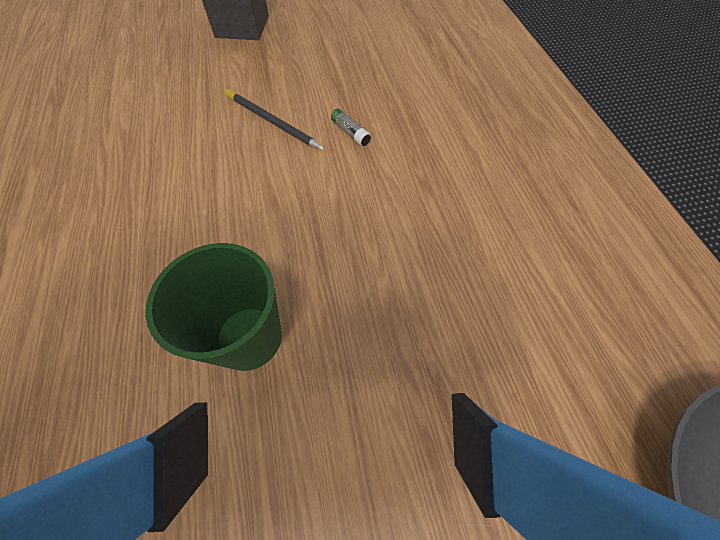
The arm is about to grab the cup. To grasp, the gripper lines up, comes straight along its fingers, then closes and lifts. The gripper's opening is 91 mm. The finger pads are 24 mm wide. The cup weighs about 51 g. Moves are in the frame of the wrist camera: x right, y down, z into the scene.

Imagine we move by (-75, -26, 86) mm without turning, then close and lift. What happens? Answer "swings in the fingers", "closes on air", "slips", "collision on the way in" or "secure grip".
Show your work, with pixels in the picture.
Open fingertips: (146, 329) and (294, 324)
Their height above the table: 51 mm
Way in: clear.
The fingers overlap it by 35 mm from their tips.
Width at the pads: 67 mm
Once gripped, the pads press on it about 5° from head-on.
Weight: about 51 g
Center of mass: (233, 321)
The pads can hold that.
Answer: secure grip

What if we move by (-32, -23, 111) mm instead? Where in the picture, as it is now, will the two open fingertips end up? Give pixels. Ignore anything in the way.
(232, 328) and (364, 323)

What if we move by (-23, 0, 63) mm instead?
(214, 383) and (380, 378)

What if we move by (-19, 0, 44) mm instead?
(208, 395) and (391, 389)

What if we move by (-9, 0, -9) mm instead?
(172, 450) and (435, 440)
